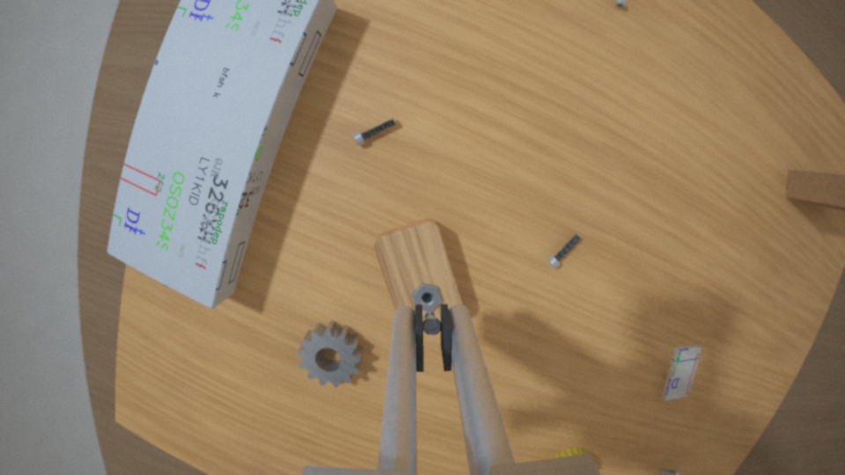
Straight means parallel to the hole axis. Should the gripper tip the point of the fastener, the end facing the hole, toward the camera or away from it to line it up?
Toward the camera

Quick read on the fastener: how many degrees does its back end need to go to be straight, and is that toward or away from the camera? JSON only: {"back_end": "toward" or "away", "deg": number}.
{"back_end": "away", "deg": 12}

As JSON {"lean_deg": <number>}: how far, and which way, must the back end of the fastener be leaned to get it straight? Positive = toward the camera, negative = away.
{"lean_deg": -12}

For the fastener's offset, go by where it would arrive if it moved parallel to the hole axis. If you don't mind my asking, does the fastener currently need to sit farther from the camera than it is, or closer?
farther

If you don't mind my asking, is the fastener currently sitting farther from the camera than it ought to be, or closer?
closer
